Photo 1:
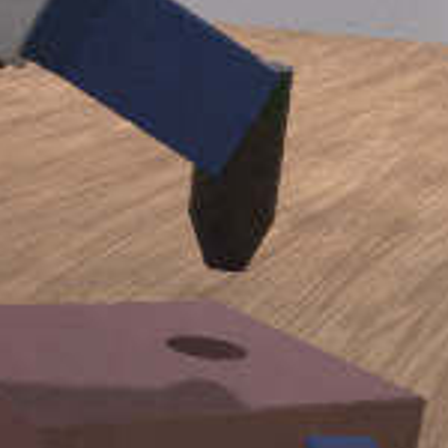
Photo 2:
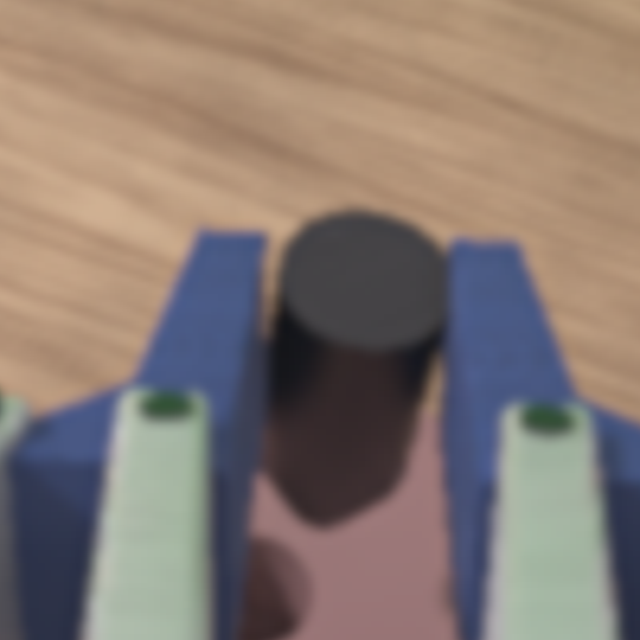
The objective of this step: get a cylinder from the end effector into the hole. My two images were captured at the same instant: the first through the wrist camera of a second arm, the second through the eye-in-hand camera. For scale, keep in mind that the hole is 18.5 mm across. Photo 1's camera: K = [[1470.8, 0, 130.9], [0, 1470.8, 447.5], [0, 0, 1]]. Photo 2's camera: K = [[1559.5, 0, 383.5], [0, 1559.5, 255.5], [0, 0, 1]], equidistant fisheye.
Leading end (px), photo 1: (225, 266)
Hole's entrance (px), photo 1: (206, 347)
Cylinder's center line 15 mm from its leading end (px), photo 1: (233, 195)
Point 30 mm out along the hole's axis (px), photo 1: (227, 213)
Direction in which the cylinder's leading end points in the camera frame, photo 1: [-0.09, 0.92, 0.37]
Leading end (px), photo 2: (322, 498)
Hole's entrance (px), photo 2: (243, 591)
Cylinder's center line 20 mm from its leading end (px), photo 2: (341, 402)
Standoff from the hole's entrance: 21 mm
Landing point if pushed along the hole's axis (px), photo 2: (313, 586)
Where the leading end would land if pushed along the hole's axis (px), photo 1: (211, 359)
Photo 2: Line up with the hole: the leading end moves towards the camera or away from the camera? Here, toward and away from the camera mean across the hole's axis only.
Towards
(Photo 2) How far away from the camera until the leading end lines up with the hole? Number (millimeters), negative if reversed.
-2
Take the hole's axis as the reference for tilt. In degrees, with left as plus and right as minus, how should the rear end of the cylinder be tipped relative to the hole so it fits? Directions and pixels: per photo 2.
+3°
